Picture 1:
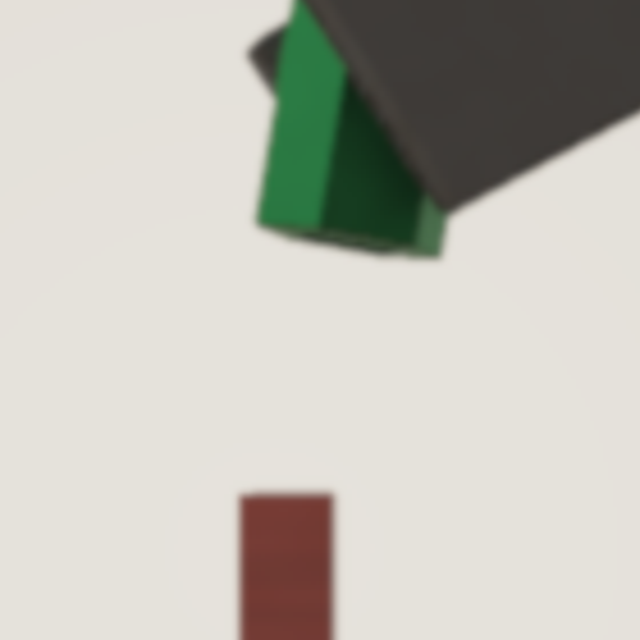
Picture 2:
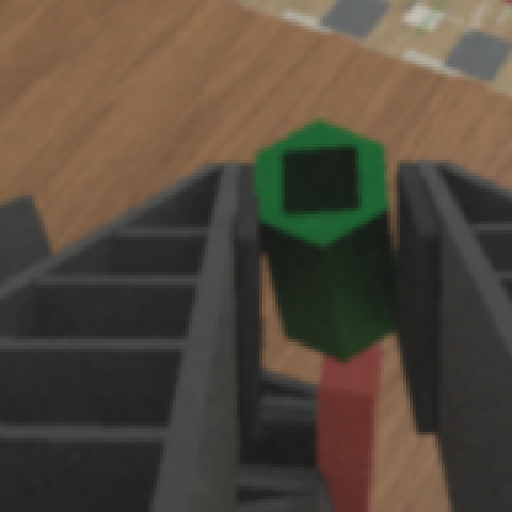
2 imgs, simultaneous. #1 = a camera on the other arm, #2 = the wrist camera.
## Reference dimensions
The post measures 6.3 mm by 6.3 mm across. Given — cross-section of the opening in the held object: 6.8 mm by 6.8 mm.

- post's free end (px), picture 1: (286, 494)
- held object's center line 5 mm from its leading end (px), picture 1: (360, 171)
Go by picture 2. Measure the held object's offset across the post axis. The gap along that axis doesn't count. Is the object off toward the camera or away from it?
toward
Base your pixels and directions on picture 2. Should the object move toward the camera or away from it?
away
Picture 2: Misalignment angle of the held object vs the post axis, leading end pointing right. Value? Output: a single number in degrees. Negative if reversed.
+5
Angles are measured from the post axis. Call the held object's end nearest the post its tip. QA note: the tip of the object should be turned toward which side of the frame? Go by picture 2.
Left
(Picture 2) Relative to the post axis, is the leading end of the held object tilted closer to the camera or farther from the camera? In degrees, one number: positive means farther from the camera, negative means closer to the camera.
+9
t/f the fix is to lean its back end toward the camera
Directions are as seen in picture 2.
false
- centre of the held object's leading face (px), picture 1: (348, 244)
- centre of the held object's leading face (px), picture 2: (341, 305)
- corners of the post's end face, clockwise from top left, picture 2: (325, 341), (382, 348), (376, 395), (318, 388)
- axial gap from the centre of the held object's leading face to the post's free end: 16.6 mm
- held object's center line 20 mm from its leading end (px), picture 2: (323, 198)
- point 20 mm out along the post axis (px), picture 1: (285, 196)
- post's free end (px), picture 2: (350, 368)
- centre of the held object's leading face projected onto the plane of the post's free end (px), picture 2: (338, 398)
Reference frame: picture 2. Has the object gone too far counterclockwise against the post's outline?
Yes
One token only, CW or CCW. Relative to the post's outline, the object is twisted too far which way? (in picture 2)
CCW
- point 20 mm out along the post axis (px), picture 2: (355, 253)
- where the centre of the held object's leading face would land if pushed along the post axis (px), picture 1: (349, 493)
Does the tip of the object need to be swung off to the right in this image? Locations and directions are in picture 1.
Yes.
